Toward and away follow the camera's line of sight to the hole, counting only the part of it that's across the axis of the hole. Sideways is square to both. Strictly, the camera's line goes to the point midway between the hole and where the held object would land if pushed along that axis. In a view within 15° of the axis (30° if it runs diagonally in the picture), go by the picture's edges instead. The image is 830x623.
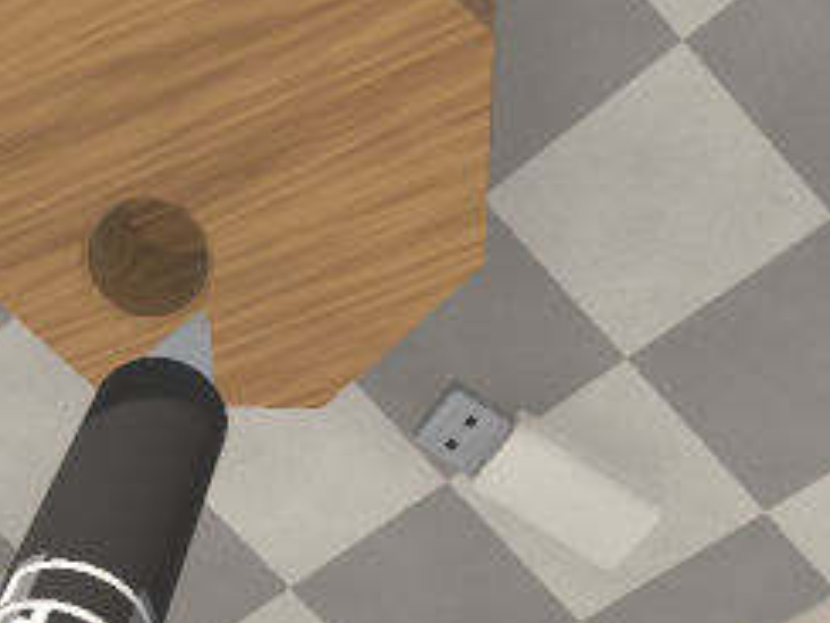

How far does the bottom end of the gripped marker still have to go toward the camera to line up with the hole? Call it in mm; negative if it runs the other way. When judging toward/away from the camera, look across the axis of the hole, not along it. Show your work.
Leading end at (201, 317), hole at (146, 262)
Gap along the axis ≈ 6.5 mm
Pushed straight in, it lands at (208, 301)
Its miss has a component of 9.0 px away from the camera
Scale that way ≈ 6.06 px/mm
Offset = 9.0 / 6.06 = 1.5 mm
So: 1.5
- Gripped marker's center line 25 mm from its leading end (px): (173, 385)
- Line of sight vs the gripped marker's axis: 24°
